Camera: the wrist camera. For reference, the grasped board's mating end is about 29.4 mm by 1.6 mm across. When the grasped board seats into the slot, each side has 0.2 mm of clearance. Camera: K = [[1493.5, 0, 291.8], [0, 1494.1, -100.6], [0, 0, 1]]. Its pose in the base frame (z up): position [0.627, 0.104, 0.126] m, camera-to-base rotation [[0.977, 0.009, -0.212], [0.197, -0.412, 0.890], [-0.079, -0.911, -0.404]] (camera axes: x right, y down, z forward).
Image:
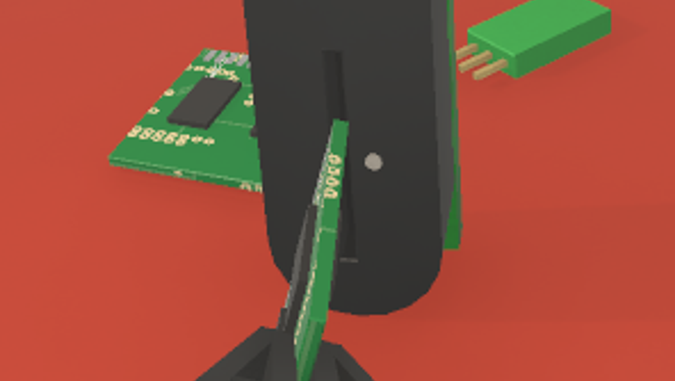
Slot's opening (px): [340, 159]
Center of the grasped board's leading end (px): [312, 227]
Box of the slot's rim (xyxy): [324, 51, 356, 260]
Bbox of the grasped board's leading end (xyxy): [279, 118, 348, 329]
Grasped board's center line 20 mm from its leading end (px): [296, 344]
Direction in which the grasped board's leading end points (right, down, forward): [0.09, -0.39, 0.91]
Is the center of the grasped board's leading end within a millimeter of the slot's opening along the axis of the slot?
No
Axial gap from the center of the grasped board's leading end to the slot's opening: 12 mm
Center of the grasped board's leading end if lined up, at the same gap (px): [322, 221]
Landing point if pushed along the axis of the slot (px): [331, 165]
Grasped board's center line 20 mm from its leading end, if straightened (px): [276, 346]
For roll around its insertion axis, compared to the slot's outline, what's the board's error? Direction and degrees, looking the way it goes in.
Clockwise 17°
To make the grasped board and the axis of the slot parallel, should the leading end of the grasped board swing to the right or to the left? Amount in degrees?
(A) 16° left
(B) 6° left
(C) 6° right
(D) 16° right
C
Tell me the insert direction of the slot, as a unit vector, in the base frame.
[0.00, 1.00, 0.00]
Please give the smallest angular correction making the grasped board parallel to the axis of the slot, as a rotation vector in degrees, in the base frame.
[1, 0, -6]
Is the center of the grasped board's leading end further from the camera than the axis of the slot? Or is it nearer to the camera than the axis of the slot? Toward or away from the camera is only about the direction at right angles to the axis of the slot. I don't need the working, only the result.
Further
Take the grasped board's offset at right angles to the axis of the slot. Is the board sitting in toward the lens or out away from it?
out
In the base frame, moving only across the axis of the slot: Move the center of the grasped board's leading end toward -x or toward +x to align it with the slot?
+x
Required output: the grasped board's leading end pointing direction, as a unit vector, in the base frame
[-0.11, 0.99, -0.02]
